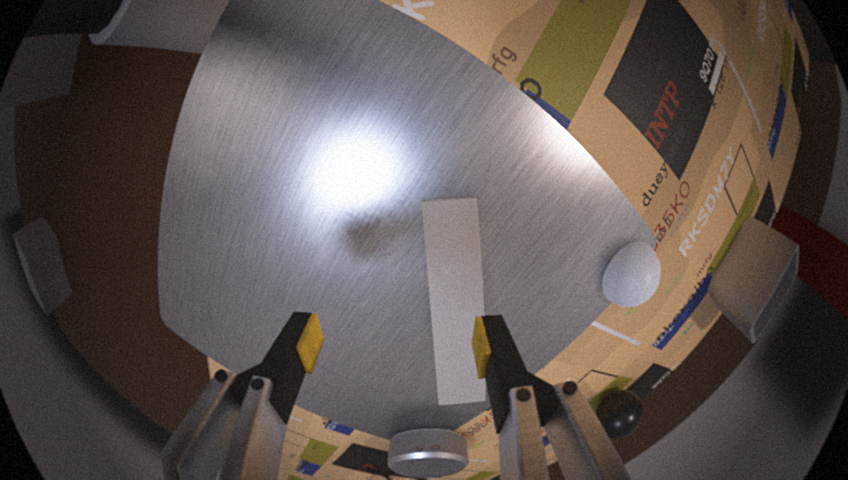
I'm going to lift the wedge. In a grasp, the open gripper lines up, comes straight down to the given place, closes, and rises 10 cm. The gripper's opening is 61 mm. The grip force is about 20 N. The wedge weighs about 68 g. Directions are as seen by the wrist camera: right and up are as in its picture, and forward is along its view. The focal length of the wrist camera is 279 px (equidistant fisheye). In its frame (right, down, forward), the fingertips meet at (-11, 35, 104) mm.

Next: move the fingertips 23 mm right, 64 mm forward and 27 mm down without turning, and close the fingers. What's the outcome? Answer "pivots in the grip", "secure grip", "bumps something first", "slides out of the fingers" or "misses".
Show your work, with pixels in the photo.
Open fingertips: (394, 338) and (489, 337)
Their height above the table: 10 mm
Way in: clear.
The fingers overlap it by 30 mm from their tips.
Width at the pads: 27 mm
Once gripped, the pads press on it head-on.
Weight: about 68 g
Center of mass: (456, 324), 17 mm horizontally from the middle of where it's gripped
The pads can hold that.
Answer: secure grip

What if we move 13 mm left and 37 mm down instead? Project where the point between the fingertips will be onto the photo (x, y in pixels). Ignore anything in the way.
(368, 406)

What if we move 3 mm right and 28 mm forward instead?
(407, 312)

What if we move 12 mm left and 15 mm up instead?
(363, 291)

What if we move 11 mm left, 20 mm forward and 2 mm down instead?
(376, 321)

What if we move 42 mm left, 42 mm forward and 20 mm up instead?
(328, 267)

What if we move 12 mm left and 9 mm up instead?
(364, 306)

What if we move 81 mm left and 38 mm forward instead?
(266, 300)

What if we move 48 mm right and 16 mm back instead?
(528, 340)
